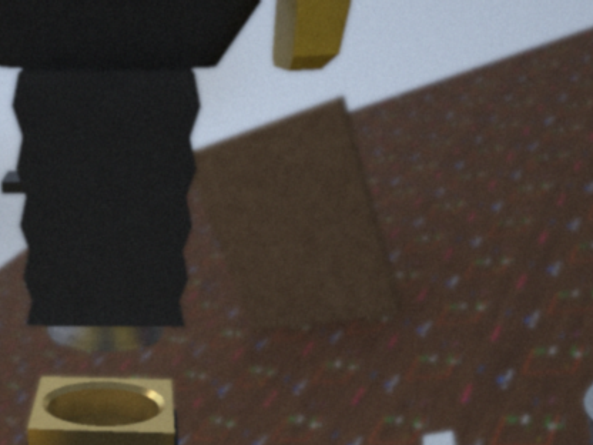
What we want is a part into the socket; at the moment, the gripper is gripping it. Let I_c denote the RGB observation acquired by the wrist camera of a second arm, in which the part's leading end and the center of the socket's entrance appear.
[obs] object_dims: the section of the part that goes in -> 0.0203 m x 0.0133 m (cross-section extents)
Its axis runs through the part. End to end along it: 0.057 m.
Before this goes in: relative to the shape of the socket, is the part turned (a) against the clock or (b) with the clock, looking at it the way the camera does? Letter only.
a

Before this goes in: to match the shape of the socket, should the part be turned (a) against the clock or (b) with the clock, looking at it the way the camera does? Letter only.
b

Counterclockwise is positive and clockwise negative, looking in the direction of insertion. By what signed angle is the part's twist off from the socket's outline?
+3°

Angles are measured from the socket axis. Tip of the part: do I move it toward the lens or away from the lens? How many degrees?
Away from the lens, 2°

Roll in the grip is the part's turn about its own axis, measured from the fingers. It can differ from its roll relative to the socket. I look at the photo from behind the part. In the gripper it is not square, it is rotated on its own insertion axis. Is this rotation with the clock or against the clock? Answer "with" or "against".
against

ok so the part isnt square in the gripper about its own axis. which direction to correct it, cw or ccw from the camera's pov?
cw

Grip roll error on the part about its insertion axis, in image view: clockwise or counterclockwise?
counterclockwise
